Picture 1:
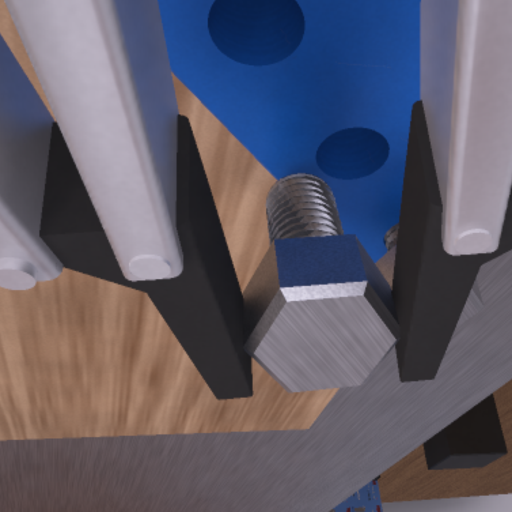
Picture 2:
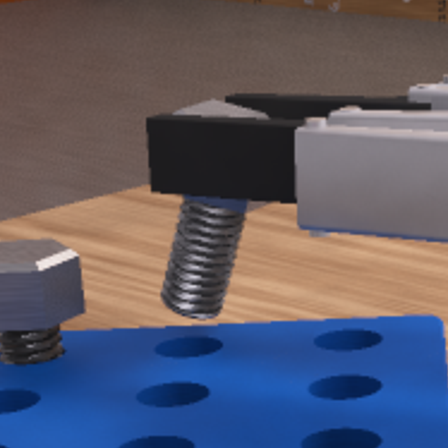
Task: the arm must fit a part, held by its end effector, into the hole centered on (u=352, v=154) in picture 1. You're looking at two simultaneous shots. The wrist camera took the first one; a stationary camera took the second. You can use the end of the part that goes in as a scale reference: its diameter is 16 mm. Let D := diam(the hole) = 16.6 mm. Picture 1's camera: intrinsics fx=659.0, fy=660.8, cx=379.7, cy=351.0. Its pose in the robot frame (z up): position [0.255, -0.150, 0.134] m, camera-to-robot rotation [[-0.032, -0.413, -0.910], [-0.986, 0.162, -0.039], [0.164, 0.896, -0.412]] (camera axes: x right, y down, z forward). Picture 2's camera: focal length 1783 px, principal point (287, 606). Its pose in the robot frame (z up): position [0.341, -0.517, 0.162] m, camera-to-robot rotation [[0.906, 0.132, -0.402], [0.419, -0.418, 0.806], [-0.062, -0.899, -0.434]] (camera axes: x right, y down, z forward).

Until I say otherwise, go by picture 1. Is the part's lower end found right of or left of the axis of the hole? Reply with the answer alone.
Left
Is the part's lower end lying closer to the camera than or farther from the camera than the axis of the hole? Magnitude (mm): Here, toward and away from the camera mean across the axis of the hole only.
Farther, 5.7 mm
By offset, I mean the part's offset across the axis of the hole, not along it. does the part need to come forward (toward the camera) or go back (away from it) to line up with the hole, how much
forward, 5.7 mm
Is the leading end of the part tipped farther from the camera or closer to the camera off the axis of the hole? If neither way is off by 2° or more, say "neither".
Farther
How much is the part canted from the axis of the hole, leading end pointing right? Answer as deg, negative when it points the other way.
-2.3
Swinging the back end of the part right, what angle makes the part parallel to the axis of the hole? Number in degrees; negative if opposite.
-2.3
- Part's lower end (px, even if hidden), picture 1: (300, 202)
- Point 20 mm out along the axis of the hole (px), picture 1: (366, 228)
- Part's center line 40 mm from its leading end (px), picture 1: (321, 318)
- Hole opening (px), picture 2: (188, 346)
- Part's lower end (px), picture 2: (191, 304)
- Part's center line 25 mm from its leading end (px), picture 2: (213, 211)
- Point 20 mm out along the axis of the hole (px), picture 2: (181, 264)
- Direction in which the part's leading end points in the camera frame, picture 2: [-0.24, 0.78, 0.58]
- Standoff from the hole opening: 6.3 mm
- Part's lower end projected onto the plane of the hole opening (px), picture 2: (193, 328)
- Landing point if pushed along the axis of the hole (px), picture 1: (297, 180)
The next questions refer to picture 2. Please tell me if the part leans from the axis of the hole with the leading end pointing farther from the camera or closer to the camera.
Farther
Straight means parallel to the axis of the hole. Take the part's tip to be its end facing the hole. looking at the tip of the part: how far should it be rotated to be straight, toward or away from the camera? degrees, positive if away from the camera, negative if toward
-12.4°
